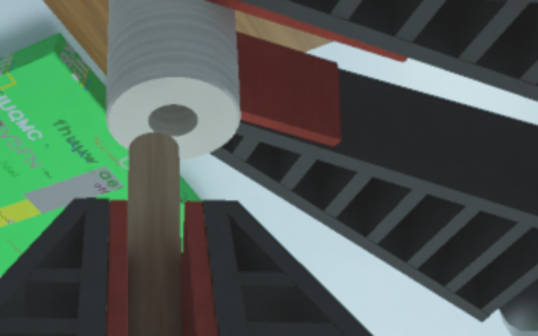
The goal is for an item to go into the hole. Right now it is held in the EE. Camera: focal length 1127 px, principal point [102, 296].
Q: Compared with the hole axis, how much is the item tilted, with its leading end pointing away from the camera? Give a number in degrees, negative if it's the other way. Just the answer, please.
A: 5.1
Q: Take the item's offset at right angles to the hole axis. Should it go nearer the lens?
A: No
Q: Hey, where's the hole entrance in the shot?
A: [173, 120]
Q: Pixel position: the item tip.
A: [153, 144]
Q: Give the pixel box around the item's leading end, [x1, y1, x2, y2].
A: [136, 132, 171, 156]
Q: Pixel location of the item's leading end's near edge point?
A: [153, 132]
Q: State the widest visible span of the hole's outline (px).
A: 50
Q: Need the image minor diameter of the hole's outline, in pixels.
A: 32
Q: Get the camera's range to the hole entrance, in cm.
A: 16.9 cm
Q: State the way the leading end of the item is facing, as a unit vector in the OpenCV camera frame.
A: [0.03, -0.81, 0.59]
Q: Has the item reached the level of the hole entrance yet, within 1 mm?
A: No
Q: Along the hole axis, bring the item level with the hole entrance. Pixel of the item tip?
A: [153, 104]
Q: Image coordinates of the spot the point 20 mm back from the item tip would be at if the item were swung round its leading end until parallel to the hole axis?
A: [154, 263]
